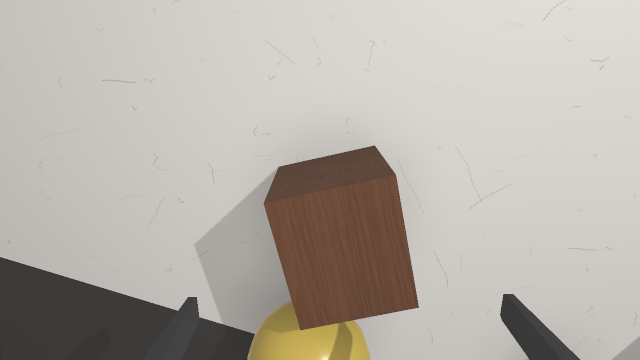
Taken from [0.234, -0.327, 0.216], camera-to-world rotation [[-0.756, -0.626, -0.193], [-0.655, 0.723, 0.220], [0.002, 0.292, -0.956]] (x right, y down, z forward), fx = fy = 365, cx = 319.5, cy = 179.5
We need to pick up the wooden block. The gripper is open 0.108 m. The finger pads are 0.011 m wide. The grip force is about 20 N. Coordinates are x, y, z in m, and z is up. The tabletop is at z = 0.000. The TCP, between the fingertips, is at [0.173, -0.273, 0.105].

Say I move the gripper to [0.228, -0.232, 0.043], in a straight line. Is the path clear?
No
